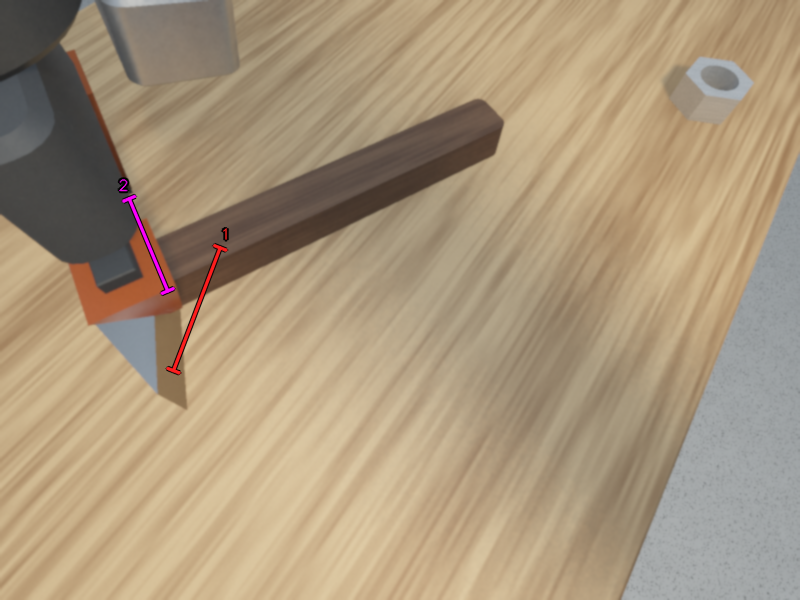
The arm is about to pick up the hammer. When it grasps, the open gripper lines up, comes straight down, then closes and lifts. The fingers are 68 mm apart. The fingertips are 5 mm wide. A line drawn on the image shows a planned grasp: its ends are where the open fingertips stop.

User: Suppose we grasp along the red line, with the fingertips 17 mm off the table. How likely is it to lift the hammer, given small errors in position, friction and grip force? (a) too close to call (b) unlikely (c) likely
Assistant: b
